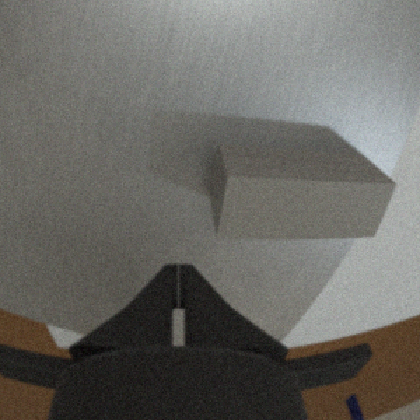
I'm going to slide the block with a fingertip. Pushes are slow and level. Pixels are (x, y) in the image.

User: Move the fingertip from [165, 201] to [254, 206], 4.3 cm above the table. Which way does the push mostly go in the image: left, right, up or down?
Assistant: right

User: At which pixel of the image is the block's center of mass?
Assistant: [302, 193]

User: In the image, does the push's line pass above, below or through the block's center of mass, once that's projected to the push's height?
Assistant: Through it

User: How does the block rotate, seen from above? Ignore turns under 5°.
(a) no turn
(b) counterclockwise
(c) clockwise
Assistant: a
